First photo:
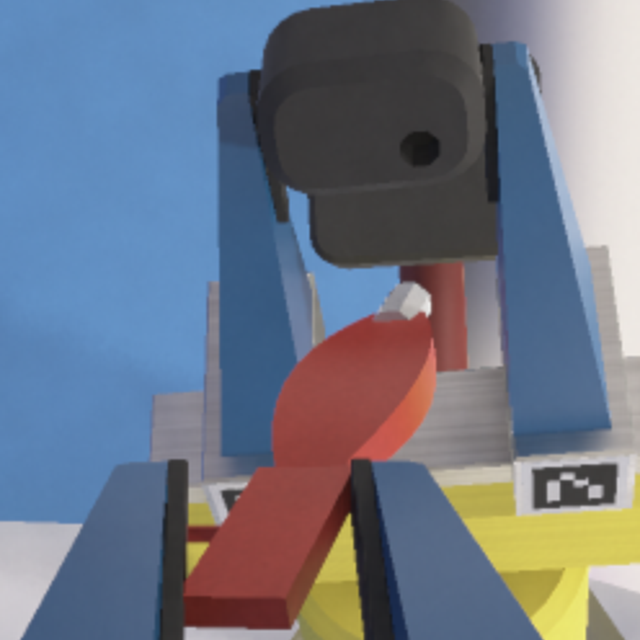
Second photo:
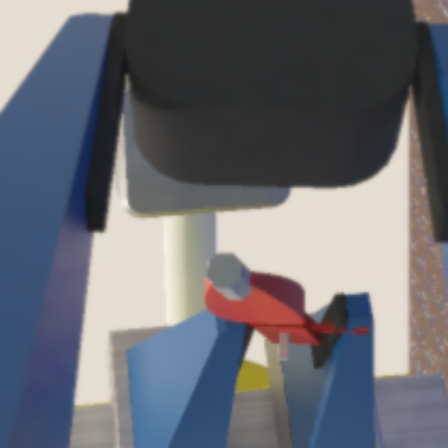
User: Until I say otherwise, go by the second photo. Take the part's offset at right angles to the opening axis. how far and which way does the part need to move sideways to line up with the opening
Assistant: 1.7 mm left
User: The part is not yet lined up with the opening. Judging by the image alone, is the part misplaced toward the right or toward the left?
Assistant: Toward the right
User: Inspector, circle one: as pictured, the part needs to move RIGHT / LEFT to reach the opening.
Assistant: Left
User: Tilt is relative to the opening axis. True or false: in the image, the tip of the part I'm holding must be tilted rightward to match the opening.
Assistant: True
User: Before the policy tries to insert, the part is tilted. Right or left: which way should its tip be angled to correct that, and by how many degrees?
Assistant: Right, 12 degrees
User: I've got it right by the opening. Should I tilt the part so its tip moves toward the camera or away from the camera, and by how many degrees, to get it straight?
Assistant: Tip away from the camera, 15°
